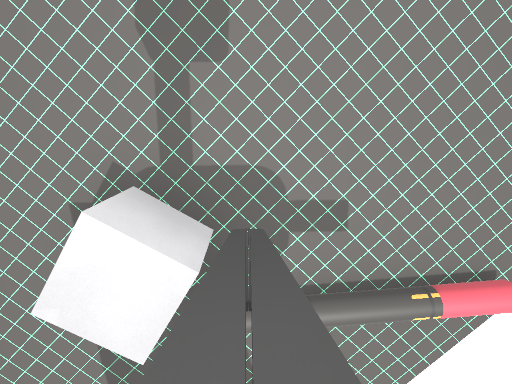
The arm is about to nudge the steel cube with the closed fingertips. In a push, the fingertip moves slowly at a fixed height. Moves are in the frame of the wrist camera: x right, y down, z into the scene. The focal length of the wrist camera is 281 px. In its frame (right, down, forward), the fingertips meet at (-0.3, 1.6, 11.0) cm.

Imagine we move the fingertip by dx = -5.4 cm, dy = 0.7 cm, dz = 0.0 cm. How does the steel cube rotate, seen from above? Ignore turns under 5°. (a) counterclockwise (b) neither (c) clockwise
a
